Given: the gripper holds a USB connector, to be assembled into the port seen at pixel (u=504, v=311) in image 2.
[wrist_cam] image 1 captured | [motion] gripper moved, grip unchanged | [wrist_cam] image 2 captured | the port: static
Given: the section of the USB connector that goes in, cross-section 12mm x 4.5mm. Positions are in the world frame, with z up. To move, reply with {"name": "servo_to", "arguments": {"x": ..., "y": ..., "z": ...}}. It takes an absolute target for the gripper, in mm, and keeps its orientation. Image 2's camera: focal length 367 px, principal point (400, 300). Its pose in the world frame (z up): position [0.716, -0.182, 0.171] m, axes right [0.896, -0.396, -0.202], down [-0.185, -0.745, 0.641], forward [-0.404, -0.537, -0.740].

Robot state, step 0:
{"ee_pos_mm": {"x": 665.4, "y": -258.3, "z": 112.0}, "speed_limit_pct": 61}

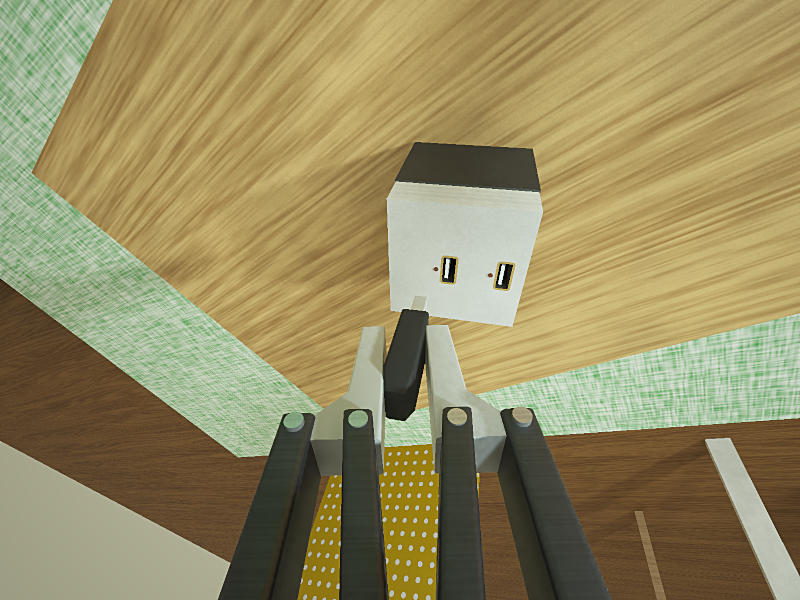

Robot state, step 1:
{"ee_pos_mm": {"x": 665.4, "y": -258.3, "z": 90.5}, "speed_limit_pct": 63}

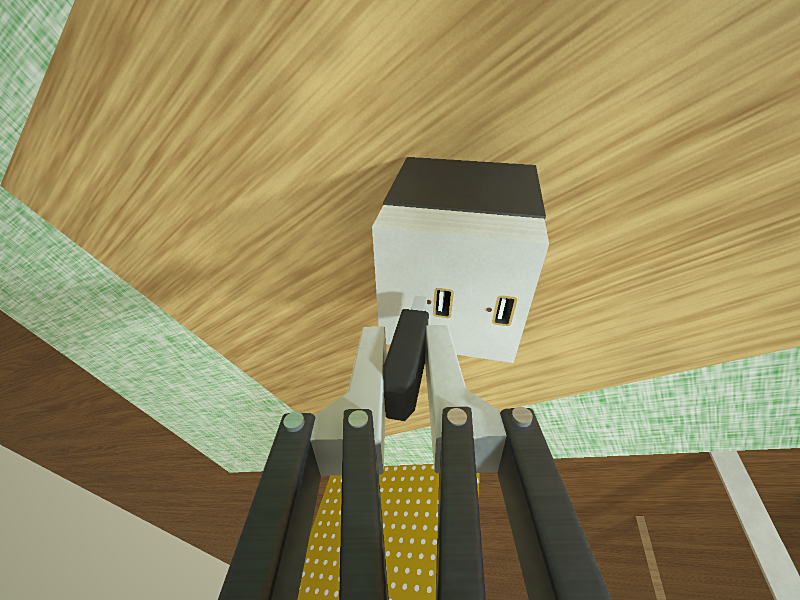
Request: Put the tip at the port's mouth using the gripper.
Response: {"name": "servo_to", "arguments": {"x": 692.8, "y": -270.9, "z": 85.1}}

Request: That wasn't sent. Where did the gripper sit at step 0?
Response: {"x": 665.4, "y": -258.3, "z": 112.0}
